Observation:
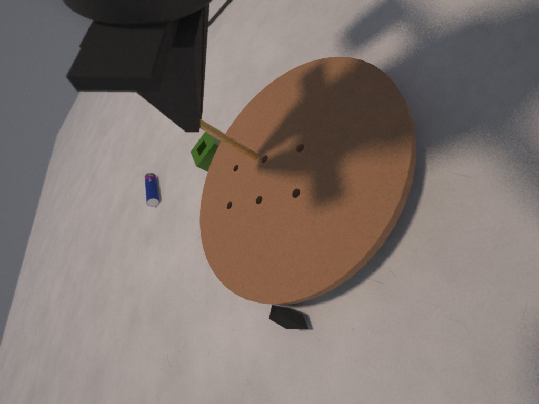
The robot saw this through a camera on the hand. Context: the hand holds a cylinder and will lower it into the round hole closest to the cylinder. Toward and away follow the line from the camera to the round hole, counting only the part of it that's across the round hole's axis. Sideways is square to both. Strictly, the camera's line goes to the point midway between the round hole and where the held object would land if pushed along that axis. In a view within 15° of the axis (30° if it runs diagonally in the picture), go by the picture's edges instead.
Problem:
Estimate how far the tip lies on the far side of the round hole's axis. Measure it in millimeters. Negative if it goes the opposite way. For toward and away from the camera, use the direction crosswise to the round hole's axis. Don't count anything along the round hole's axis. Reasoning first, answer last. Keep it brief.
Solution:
Tip at (256, 156), round hole at (264, 159)
Gap along the axis ≈ 5.4 mm
Pushed straight in, it lands at (261, 160)
Its miss has a component of 2.0 px further from the camera
Scale that way ≈ 0.87 px/mm
Offset = 2.0 / 0.87 = 2.3 mm
Answer: 2.3
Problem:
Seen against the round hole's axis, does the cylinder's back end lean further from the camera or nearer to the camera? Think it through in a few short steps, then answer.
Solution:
Tip at (256, 156)
30 mm back along its center line: (221, 136)
If it were straight, that would be at (223, 136)
The difference has a component of 1.5 px further from the camera
At about 0.78 px/mm, that's 1.5 / 0.78 = 1.9 mm
Its back end leans asin(1.9 / 30) = 4° that way, so its tip points nearer to the camera
Answer: Further
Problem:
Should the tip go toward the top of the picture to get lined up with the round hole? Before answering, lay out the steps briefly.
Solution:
Tip at (256, 156), round hole at (264, 159)
Gap along the axis ≈ 5.4 mm
Pushed straight in, it lands at (261, 160)
Its miss has a component of 2.5 px toward the bottom of the picture
Scale that way ≈ 1.42 px/mm
Offset = 2.5 / 1.42 = 1.8 mm
Answer: Yes
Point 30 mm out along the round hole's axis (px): (232, 139)
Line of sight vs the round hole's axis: 52°
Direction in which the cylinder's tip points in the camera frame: [0.70, 0.34, 0.63]
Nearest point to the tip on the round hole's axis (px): (259, 155)
